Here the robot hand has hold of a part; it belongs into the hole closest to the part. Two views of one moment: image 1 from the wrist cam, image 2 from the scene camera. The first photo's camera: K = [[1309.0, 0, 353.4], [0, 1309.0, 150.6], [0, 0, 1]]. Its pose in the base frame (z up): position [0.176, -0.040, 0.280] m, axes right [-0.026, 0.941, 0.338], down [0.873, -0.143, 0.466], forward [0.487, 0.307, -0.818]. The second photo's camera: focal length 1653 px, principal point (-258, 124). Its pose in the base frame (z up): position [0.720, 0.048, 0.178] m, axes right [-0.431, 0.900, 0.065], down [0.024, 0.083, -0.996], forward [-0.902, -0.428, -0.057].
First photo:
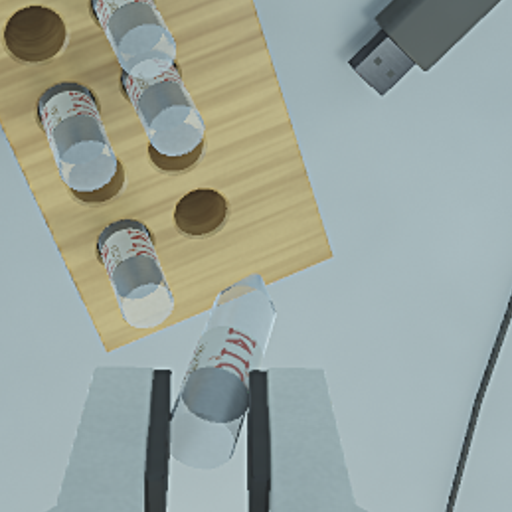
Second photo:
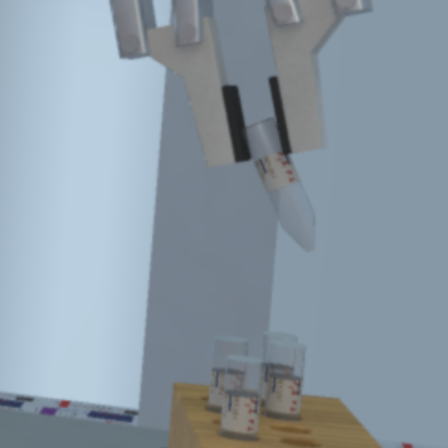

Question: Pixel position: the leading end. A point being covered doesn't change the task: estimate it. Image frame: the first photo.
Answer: (255, 280)
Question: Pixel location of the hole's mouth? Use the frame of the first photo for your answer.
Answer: (176, 148)
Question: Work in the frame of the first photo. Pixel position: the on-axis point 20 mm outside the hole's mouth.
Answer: (205, 207)
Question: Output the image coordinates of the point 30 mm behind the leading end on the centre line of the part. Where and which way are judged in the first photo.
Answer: (207, 416)
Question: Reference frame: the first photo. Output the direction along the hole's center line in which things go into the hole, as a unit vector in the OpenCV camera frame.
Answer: [-0.34, -0.47, 0.82]
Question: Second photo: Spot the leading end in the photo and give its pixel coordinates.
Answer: (311, 250)
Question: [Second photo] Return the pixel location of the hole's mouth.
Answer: (290, 428)
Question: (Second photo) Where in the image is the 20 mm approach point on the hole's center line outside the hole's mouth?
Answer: (297, 350)
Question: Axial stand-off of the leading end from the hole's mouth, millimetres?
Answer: 45.1 mm
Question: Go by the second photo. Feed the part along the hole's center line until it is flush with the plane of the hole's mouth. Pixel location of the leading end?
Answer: (295, 427)
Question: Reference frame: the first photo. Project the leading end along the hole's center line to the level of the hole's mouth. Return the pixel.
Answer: (182, 134)
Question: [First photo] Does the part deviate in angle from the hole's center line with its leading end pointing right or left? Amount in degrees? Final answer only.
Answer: right, 25 degrees
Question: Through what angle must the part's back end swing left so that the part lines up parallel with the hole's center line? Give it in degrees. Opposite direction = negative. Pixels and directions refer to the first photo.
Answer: -25
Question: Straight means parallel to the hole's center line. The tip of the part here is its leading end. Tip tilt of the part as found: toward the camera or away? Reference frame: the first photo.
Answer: As found, the tip is tilted 11° away from the camera.
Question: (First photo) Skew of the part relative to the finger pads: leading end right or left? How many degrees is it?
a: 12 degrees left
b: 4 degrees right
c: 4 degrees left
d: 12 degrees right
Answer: d
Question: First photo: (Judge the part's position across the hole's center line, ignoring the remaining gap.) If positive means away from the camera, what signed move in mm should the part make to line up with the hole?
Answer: +2.0 mm
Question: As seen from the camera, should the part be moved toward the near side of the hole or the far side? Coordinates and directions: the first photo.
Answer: far
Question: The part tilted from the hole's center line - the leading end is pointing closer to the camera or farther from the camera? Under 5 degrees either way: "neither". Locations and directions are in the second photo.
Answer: neither
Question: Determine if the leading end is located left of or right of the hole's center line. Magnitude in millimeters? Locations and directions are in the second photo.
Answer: right, 1.3 mm
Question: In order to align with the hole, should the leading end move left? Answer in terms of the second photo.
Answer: yes
